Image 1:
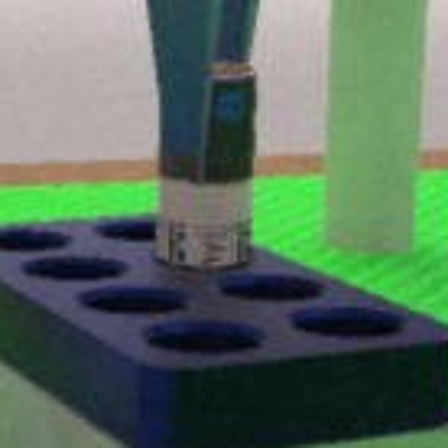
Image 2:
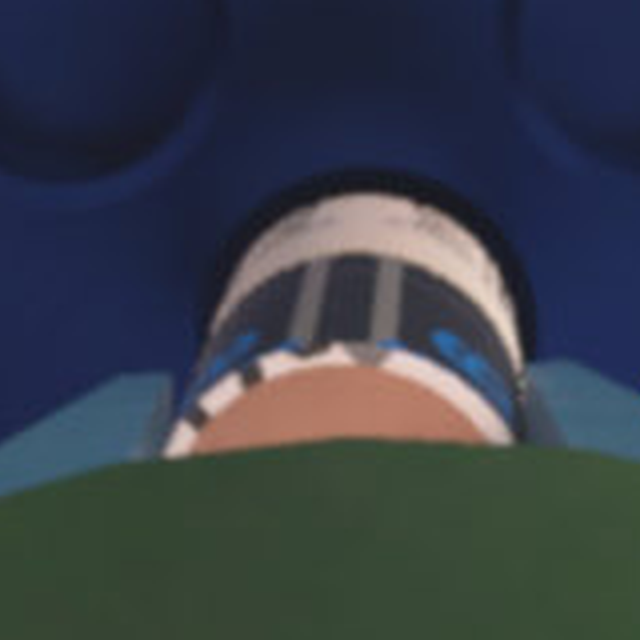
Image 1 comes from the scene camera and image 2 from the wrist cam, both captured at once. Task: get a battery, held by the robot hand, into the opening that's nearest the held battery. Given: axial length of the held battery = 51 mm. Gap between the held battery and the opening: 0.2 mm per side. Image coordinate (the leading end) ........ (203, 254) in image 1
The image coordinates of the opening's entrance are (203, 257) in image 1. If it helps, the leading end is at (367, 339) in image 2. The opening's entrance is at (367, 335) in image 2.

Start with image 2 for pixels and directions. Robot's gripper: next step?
Swing the battery's tail end 3° right, pivoting on its leading end. Then guide it straight in.
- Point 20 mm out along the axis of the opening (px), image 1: (205, 183)
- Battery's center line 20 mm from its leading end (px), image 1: (205, 181)
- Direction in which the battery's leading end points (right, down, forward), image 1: [-0.02, 0.93, 0.37]
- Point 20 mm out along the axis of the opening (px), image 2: (371, 395)
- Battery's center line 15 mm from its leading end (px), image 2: (361, 387)
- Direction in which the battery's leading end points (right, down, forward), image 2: [0.03, -0.16, 0.99]
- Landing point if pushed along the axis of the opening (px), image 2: (367, 337)
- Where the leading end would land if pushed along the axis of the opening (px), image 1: (203, 257)

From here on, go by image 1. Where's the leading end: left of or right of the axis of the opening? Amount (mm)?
0.2 mm right
